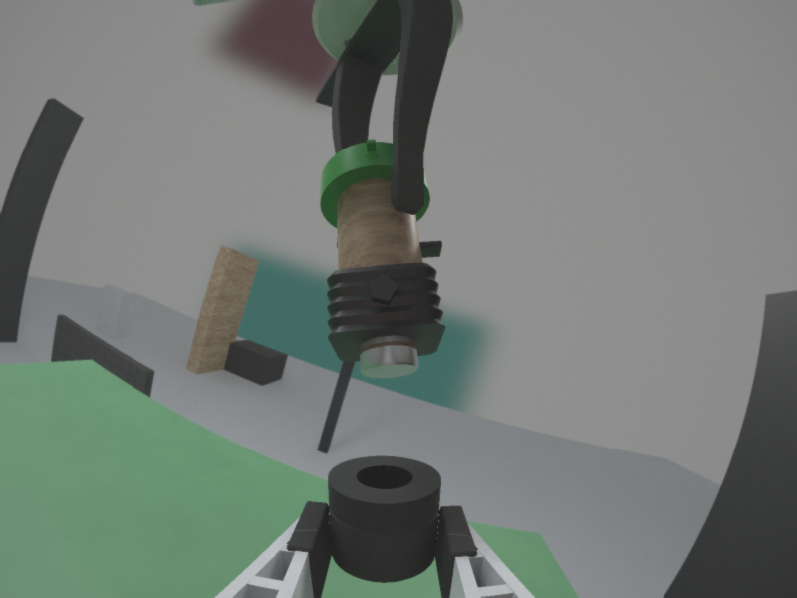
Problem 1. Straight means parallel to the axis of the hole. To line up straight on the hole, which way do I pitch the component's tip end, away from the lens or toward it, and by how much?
Away from the lens, 22°
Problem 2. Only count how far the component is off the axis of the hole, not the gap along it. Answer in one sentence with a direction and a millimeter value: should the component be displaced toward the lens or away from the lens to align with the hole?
It should be displaced 1.3 mm toward the lens.
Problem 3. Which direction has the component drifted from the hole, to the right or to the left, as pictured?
It has drifted to the right.
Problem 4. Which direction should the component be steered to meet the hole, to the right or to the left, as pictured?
It should be steered to the left.
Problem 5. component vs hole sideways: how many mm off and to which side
0.8 mm, right
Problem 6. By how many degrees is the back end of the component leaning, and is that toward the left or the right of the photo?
6°, toward the left.
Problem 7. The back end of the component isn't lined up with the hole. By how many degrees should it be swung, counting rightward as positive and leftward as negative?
+6°
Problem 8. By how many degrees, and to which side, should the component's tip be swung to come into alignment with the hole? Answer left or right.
6 degrees, left
